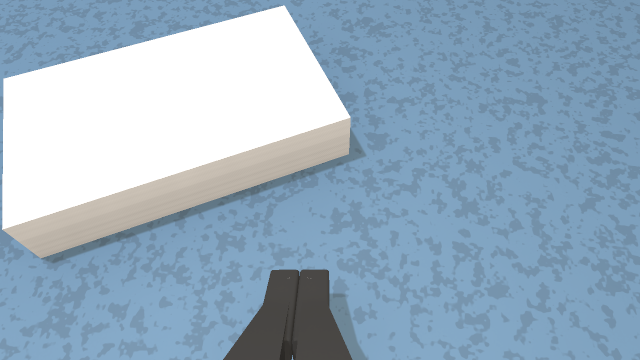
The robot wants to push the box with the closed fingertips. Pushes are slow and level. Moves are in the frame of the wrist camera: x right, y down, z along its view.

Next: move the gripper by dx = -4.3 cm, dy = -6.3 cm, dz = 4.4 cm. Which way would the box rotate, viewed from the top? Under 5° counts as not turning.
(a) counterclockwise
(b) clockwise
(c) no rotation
a

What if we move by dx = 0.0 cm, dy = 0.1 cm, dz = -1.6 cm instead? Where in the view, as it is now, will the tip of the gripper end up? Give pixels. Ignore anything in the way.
(297, 294)

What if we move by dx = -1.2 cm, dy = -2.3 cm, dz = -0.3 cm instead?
(260, 209)

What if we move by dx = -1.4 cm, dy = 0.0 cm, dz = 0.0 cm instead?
(255, 279)

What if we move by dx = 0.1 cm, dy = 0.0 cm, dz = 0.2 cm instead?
(303, 277)

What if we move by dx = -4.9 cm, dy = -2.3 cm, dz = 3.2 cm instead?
(180, 201)
